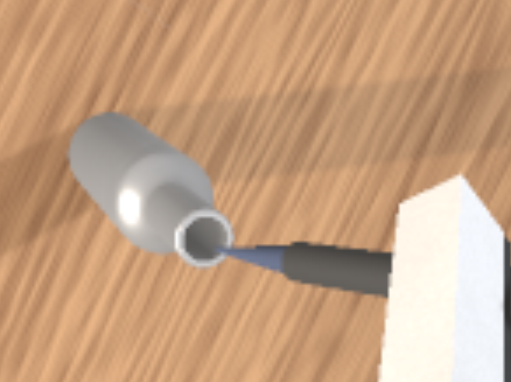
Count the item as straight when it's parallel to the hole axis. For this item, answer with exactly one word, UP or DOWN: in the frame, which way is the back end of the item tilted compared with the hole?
UP

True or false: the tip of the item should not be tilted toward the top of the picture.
False

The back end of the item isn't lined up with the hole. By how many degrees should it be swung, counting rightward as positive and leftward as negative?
-14°
